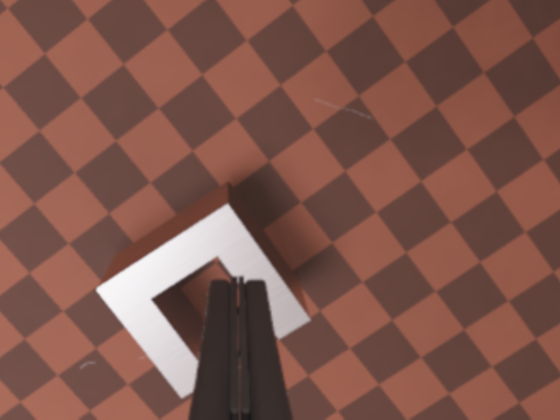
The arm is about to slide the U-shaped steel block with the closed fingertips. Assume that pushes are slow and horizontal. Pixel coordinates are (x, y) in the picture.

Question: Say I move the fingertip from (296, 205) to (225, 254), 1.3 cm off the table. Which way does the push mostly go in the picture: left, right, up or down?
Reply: left

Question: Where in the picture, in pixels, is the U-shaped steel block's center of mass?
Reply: (199, 276)

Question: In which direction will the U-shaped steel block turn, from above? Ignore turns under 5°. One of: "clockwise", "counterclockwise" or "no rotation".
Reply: no rotation
